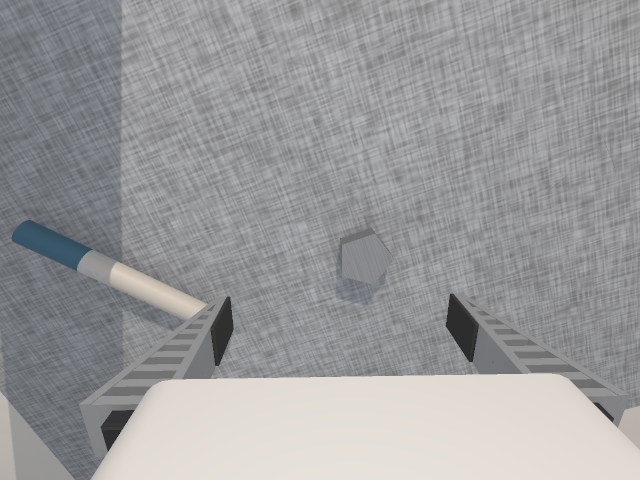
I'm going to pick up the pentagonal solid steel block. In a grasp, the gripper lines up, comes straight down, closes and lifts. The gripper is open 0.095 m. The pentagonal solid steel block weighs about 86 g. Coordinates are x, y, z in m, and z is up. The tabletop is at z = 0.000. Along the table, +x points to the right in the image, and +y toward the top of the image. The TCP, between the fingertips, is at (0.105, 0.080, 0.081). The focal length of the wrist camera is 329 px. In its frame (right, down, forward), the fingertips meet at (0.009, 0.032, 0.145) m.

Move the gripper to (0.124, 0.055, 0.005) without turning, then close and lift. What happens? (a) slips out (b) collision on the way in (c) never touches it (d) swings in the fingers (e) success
a
